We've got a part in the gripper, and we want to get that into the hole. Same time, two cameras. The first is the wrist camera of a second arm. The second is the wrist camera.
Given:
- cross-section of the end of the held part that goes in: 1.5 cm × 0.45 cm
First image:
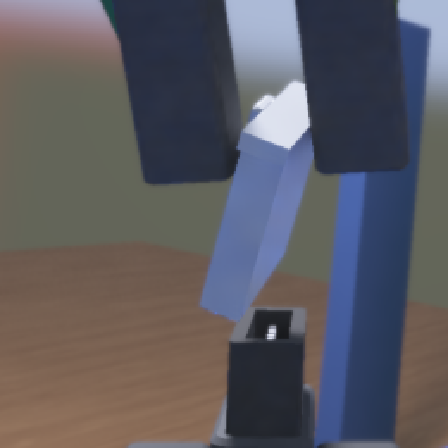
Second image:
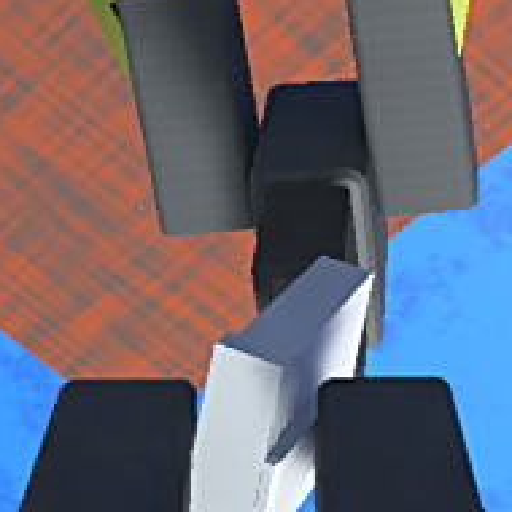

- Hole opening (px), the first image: [271, 323]
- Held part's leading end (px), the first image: [244, 279]
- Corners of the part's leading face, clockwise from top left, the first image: [249, 241], [284, 255], [238, 324], [198, 308]
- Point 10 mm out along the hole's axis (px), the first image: [274, 235]
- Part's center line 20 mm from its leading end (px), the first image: [289, 120]
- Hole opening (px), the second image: [307, 347]
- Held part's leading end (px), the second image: [330, 353]
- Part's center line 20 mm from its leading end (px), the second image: [230, 468]
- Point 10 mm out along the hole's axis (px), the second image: [296, 446]
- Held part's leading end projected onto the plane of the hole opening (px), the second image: [335, 300]
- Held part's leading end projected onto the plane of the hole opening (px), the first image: [242, 332]

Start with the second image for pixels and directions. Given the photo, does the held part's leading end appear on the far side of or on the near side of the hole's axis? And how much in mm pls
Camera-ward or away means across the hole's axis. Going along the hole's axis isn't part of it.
Near side, 5.5 mm

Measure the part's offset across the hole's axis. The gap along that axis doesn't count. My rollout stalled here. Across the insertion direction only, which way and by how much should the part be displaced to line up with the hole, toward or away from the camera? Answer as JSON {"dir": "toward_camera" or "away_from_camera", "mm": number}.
{"dir": "away_from_camera", "mm": 5.5}

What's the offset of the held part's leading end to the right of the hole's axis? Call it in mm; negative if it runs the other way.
1.9

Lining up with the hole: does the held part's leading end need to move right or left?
Left

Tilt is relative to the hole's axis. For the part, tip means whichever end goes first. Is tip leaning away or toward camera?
away

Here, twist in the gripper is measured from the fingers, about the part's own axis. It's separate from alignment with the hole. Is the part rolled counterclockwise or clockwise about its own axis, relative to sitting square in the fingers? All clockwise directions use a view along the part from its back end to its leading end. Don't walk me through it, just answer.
Clockwise

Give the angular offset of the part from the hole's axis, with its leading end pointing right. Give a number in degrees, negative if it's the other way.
18

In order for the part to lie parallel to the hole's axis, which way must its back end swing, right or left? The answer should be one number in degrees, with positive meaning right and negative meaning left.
18

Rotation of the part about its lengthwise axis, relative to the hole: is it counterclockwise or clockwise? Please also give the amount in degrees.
Clockwise, 13 deg

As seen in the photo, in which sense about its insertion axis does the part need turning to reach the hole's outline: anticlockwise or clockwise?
anticlockwise
